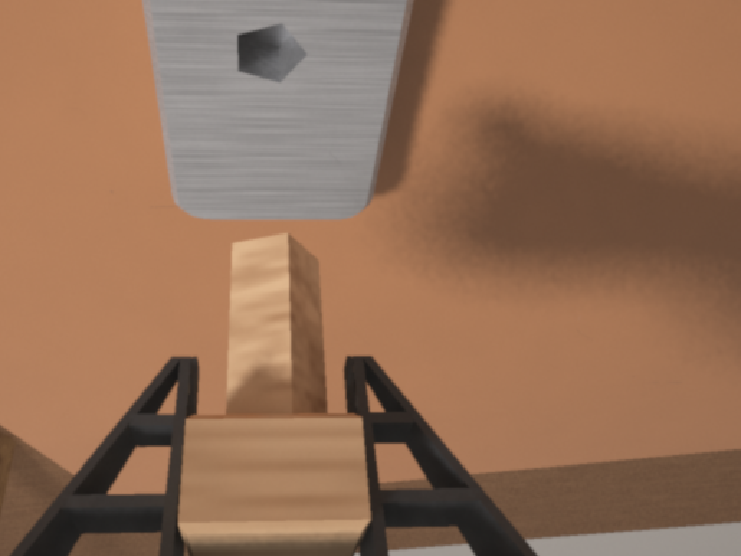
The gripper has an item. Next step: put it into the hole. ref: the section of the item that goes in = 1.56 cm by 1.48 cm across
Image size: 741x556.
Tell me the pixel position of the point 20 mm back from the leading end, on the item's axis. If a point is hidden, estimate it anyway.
(272, 366)
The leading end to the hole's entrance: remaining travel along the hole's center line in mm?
55.0 mm
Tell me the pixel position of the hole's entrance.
(269, 54)
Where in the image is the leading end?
(271, 260)
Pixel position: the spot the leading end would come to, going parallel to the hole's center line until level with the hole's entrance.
(269, 54)
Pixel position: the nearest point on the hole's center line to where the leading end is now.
(270, 260)
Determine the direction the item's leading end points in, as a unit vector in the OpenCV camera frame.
[-0.03, -0.79, 0.61]
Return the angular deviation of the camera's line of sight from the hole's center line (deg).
38.7°
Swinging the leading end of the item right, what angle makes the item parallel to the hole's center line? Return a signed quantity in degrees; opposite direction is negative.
-0.1
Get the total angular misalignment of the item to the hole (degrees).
0.5°
